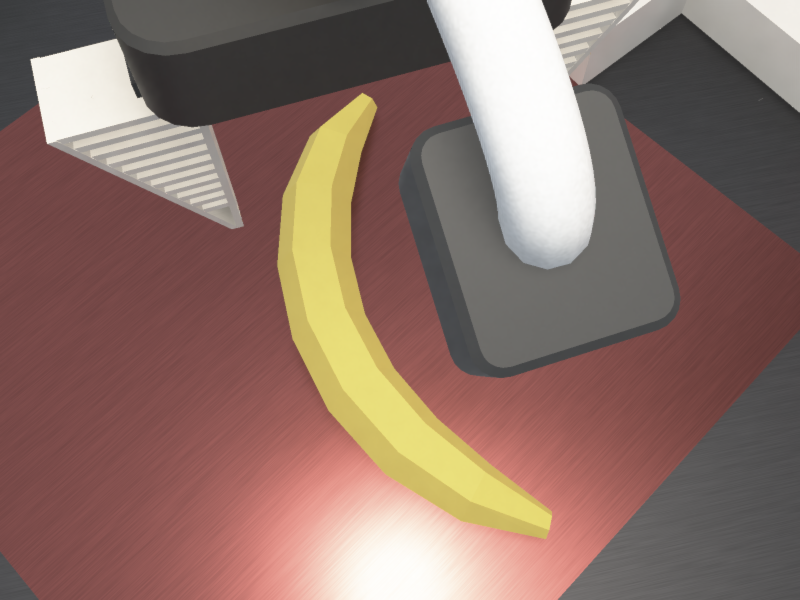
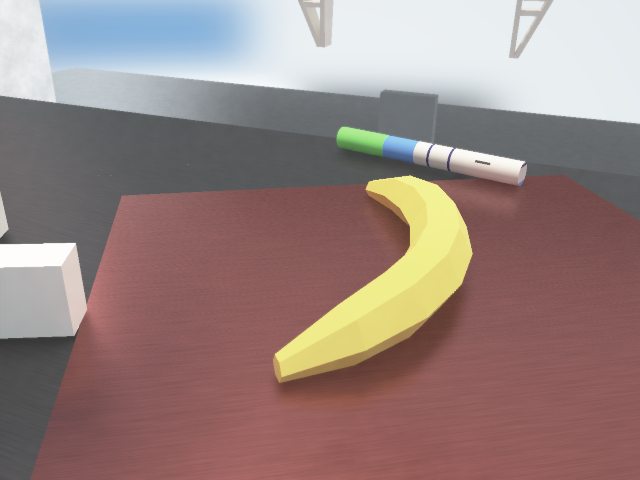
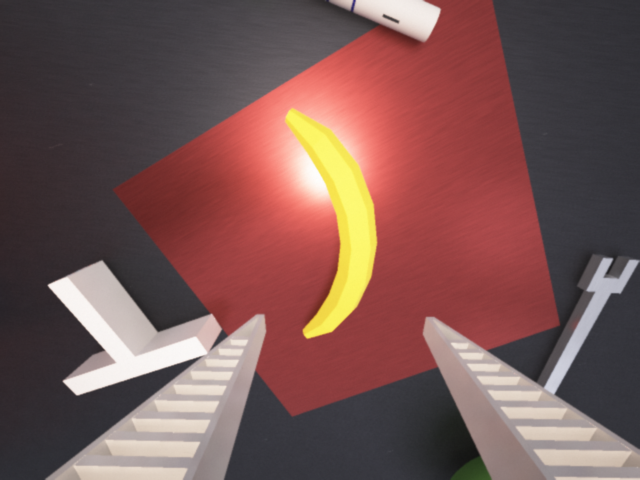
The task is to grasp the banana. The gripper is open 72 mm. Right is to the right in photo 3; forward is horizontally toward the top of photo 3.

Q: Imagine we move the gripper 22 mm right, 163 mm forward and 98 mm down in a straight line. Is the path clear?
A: No.
